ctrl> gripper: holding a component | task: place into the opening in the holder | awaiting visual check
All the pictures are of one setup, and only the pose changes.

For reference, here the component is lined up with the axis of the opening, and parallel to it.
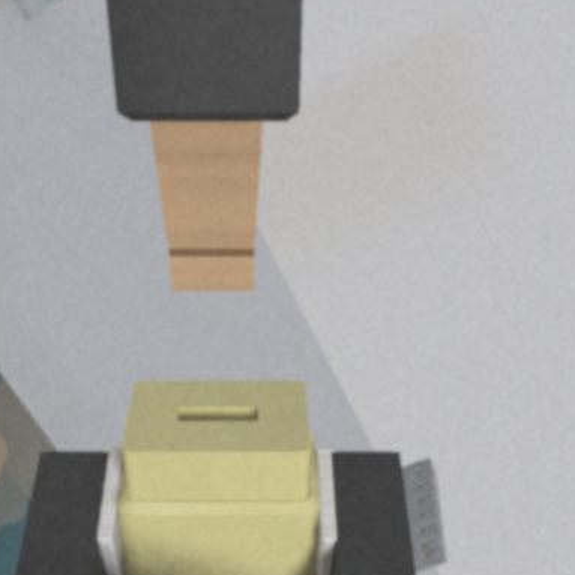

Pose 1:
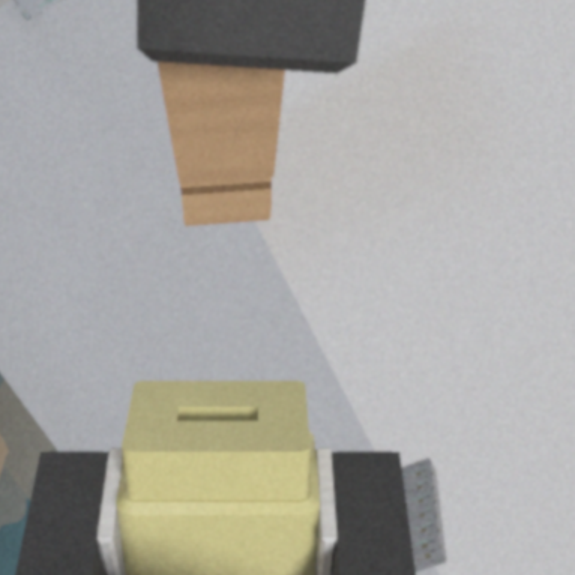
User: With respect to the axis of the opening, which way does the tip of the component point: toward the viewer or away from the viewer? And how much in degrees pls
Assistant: Away, 20 deg

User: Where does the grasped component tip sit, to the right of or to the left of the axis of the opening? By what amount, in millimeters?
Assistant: Right, 2 mm

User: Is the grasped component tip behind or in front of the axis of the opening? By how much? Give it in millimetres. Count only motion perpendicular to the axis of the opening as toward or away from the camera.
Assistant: In front, 1 mm
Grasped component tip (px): (226,215)
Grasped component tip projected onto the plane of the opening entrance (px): (231,416)
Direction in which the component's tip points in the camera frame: [0.00, 0.52, 0.86]

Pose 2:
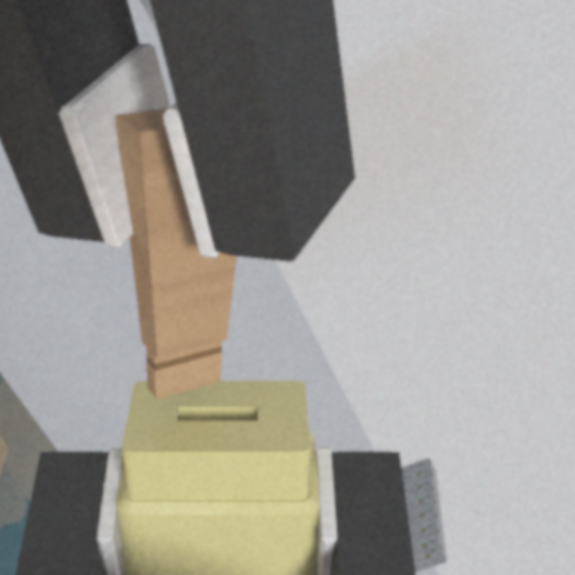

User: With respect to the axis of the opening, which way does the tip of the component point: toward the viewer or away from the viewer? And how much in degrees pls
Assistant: Away, 1 deg

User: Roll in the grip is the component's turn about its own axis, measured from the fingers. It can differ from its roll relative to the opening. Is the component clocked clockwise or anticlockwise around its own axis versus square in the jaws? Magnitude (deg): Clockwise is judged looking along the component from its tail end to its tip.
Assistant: Clockwise, 30 deg

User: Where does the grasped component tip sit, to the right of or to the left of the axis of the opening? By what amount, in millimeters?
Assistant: Left, 4 mm

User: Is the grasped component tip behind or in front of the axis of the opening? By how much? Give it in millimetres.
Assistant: Behind, 2 mm
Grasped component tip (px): (184,386)
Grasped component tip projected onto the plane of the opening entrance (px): (185,404)
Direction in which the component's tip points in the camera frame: [-0.05, 0.78, 0.63]

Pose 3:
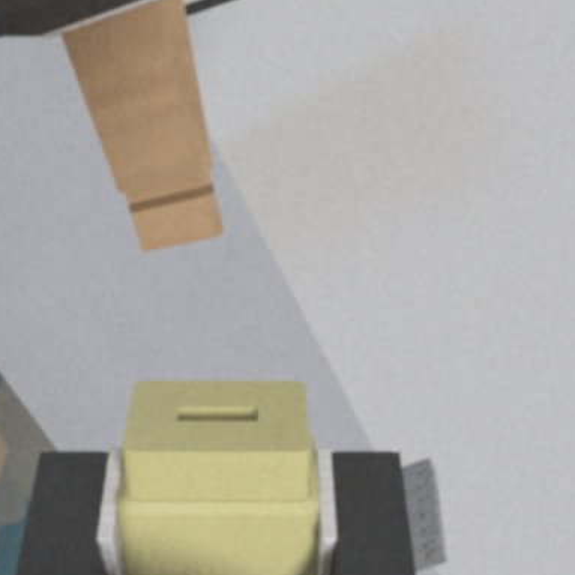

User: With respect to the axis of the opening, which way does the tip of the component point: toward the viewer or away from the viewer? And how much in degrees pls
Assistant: Toward, 18 deg

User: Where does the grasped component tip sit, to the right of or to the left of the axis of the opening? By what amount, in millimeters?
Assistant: Left, 3 mm

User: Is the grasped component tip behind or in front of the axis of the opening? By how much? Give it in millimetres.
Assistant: In front, 2 mm
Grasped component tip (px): (183,243)
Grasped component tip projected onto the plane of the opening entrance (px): (193,424)
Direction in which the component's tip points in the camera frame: [0.24, 0.90, 0.36]

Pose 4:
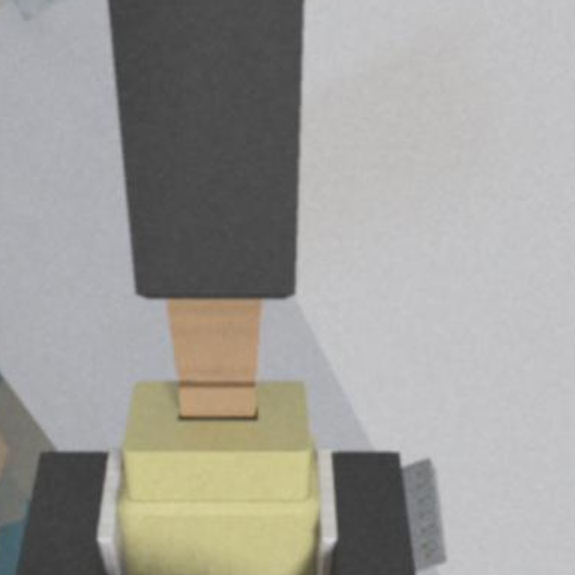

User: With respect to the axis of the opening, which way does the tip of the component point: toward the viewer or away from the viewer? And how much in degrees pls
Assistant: 0 deg

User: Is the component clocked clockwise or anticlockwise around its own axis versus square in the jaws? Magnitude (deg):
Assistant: 0 deg

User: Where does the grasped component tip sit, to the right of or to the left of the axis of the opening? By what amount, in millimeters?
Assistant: 0 mm

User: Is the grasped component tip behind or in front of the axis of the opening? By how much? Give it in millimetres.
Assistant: 0 mm
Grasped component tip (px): (218,411)
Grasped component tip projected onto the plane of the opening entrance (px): (218,413)
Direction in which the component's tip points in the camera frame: [0.00, 0.78, 0.63]

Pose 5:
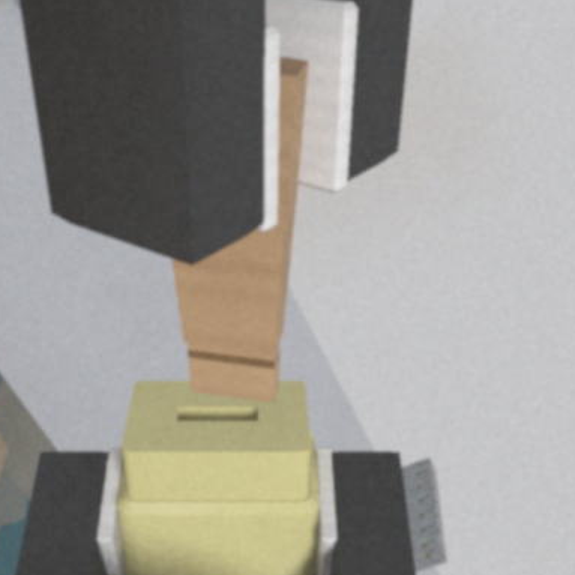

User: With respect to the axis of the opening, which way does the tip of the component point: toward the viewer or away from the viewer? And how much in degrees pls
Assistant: 0 deg

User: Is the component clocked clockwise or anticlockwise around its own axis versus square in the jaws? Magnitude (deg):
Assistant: Anticlockwise, 23 deg

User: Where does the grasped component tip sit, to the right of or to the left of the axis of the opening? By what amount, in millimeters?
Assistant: Right, 2 mm

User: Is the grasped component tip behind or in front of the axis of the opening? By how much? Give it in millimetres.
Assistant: In front, 12 mm
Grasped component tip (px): (234,391)
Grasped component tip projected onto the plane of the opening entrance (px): (236,473)
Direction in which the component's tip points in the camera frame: [0.00, 0.78, 0.62]

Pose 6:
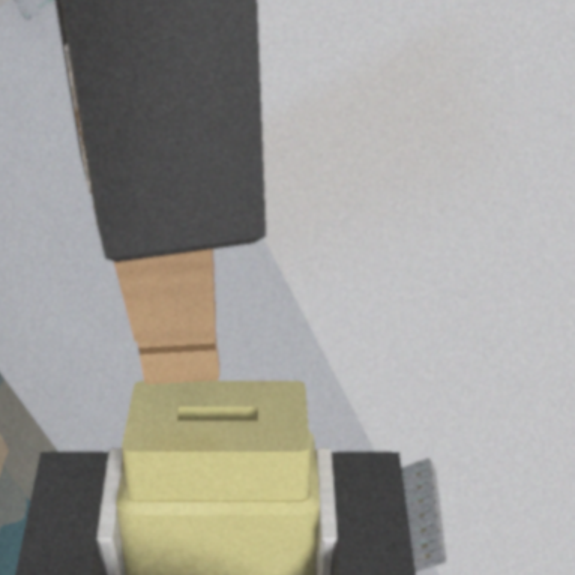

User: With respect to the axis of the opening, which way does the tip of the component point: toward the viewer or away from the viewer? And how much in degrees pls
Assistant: Toward, 1 deg

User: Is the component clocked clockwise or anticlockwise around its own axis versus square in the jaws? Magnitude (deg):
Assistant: Clockwise, 14 deg

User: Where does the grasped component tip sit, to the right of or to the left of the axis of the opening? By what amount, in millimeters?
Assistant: Left, 4 mm

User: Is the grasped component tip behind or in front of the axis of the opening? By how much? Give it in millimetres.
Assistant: Behind, 1 mm
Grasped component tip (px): (182,377)
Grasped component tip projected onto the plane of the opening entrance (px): (184,409)
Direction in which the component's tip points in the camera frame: [0.07, 0.79, 0.62]

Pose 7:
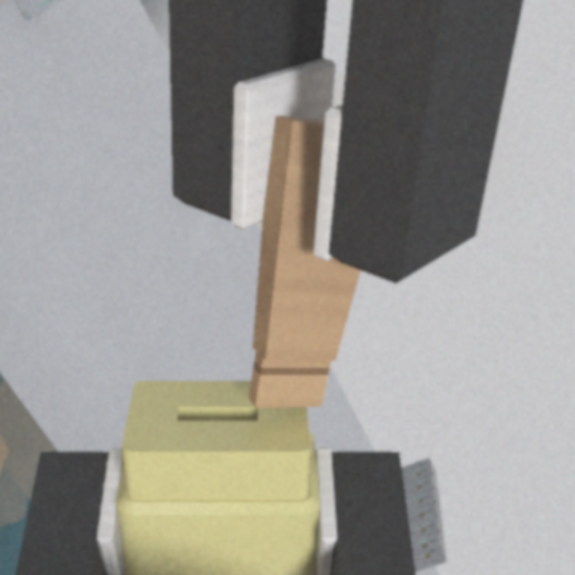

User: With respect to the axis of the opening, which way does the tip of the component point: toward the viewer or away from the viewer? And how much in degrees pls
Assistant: Toward, 12 deg

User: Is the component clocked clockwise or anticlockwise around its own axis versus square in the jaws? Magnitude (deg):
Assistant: Clockwise, 29 deg

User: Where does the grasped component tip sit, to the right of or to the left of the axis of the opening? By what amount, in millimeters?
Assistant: Right, 8 mm

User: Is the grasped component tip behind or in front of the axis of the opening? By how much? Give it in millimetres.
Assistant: 0 mm
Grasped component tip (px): (285,403)
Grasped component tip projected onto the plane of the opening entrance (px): (285,412)
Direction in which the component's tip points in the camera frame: [-0.15, 0.89, 0.44]
